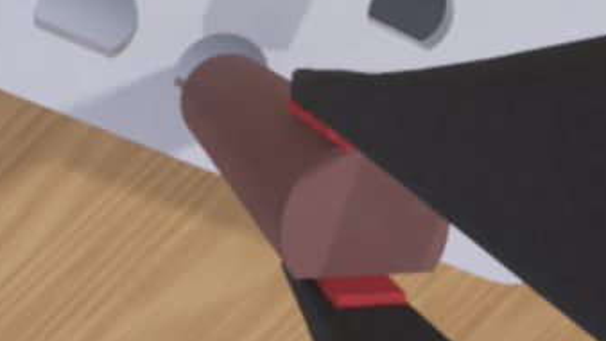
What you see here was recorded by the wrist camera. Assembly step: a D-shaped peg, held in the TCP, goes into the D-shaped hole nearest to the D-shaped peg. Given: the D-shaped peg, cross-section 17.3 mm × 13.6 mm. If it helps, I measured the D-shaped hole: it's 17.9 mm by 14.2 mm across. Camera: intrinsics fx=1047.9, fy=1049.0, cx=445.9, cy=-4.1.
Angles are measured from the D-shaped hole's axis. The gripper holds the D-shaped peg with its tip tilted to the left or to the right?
The tip is tilted to the left.

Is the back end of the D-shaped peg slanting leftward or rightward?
It slants rightward.

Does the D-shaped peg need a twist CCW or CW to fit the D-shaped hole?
It needs a 23° twist CW.

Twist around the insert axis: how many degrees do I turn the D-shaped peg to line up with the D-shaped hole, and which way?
23°, clockwise

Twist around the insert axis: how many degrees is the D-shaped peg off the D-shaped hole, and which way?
23°, counterclockwise

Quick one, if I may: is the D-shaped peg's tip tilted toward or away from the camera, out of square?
Away
